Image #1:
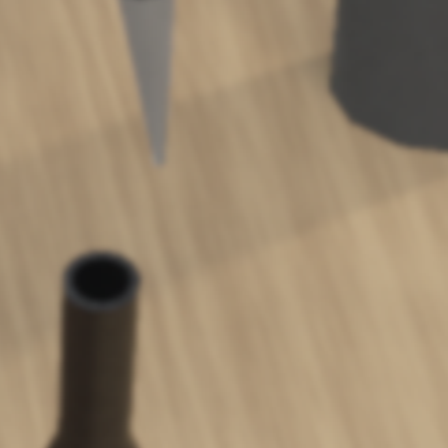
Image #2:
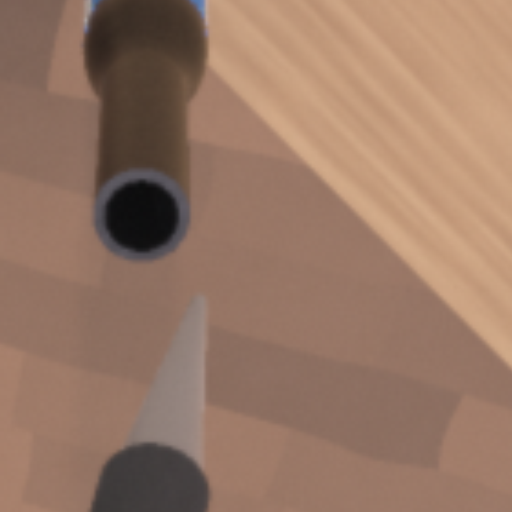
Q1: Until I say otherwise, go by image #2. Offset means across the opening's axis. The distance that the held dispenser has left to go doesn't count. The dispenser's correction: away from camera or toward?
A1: Away from the camera.
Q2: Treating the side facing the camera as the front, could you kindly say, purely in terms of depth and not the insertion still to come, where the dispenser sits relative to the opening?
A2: In front of it
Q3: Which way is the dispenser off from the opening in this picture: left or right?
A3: right
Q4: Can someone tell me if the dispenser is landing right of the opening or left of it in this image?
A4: It's landing right of it.
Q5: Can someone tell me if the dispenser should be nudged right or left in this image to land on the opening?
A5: It should be nudged left.
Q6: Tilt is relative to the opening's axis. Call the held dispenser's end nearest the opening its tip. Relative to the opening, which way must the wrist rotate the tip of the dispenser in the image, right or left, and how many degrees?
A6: Left, 8 degrees
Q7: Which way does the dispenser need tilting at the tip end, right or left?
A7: Left
